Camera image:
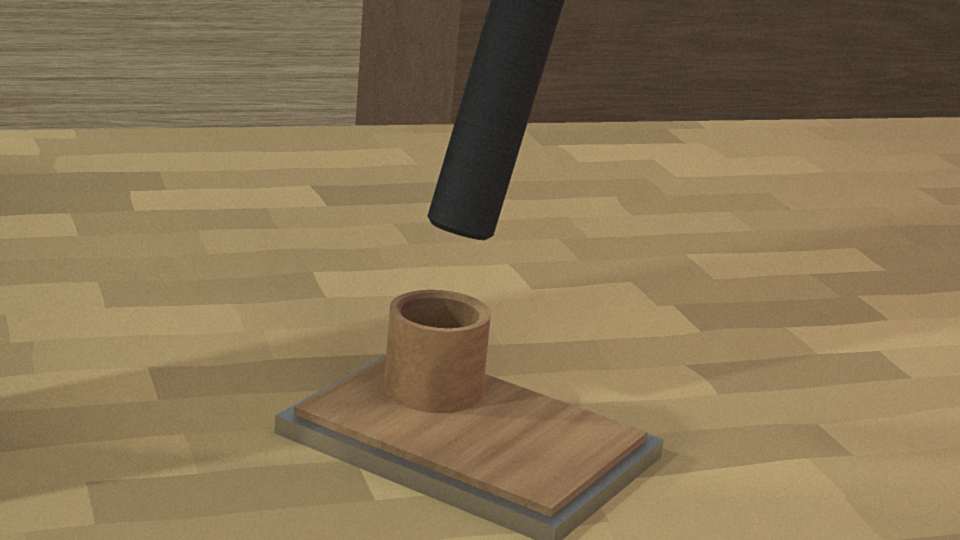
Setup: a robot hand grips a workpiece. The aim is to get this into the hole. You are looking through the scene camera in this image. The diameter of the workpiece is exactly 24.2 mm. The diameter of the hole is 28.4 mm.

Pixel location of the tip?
(458,231)
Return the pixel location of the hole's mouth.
(440,309)
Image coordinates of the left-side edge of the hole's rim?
(400,306)
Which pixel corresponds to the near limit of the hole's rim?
(438,326)
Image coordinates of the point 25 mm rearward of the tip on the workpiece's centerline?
(479,162)
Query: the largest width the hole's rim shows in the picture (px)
79
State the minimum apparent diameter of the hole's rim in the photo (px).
32
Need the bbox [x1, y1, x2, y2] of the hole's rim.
[400, 294, 479, 326]
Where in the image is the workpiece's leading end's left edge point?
(431,223)
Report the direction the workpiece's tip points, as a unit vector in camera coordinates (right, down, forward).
[-0.28, 0.95, 0.16]
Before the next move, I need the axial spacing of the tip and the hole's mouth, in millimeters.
30.4
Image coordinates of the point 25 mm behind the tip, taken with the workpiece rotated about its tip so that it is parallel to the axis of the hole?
(464,163)
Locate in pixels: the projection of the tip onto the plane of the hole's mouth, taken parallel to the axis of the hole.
(451,310)
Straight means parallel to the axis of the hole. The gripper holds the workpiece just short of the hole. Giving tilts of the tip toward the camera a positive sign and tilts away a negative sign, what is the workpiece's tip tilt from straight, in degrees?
+13°
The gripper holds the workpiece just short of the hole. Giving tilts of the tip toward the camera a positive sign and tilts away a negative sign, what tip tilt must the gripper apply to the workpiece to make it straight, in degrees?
-13°
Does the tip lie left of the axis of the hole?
no
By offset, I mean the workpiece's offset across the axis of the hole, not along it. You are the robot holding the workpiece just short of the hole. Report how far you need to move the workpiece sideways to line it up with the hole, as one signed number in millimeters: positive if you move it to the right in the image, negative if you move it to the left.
-4.0 mm
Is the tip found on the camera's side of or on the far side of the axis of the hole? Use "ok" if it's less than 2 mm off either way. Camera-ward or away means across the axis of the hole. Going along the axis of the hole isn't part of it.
ok
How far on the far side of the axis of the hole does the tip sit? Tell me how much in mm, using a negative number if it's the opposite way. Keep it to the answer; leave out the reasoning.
0.3
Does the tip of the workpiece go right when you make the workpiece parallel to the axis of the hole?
yes
